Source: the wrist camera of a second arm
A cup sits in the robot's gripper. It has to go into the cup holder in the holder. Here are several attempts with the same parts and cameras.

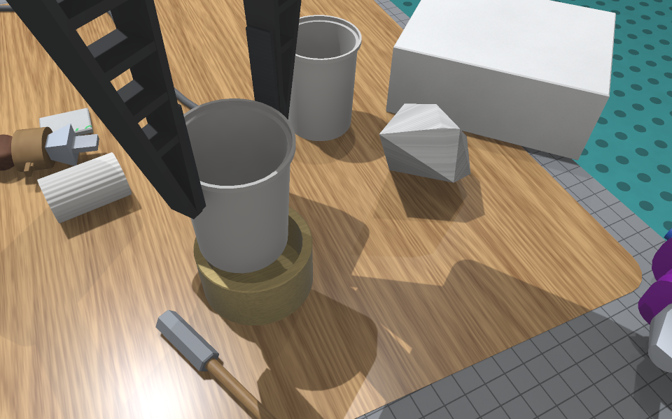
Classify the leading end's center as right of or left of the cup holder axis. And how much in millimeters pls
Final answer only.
3 mm left
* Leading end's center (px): (243, 235)
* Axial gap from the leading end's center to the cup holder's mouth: 1 mm

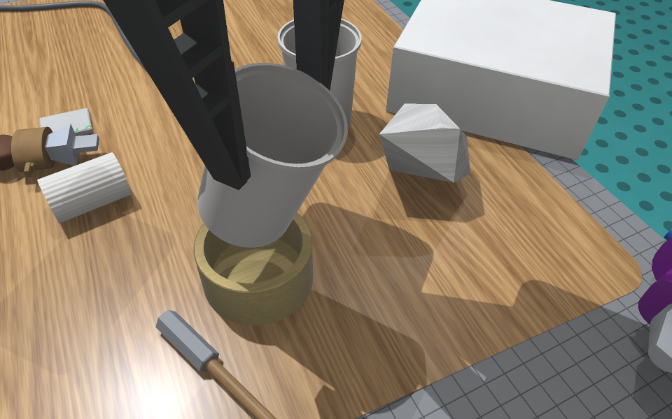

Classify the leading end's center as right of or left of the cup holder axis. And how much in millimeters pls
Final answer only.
1 mm left
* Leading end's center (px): (245, 206)
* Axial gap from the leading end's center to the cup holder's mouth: 17 mm
